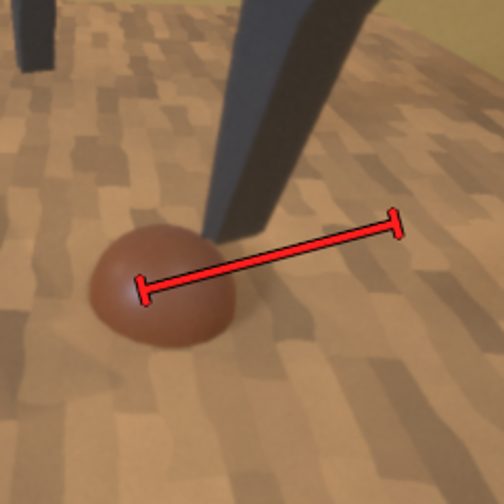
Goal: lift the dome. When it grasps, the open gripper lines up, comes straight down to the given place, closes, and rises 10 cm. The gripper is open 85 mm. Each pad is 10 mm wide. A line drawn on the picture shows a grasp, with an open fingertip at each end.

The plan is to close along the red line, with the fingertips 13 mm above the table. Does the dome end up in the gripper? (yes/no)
no
